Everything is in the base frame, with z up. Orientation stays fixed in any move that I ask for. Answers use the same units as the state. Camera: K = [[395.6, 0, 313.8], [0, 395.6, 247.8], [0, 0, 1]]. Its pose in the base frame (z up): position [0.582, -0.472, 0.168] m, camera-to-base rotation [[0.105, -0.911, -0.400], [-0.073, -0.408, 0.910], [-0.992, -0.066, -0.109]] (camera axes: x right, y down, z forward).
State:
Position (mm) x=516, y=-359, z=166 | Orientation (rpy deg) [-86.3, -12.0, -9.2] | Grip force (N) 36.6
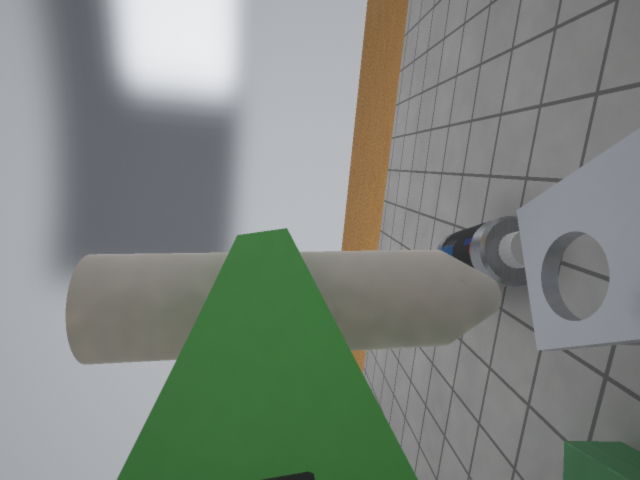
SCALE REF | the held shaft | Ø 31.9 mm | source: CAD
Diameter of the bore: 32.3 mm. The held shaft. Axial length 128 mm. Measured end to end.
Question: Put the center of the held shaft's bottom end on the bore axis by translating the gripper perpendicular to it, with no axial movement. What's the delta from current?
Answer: x=6, y=7, z=0

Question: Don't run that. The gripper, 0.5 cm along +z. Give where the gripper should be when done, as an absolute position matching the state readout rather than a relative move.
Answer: x=516, y=-359, z=171
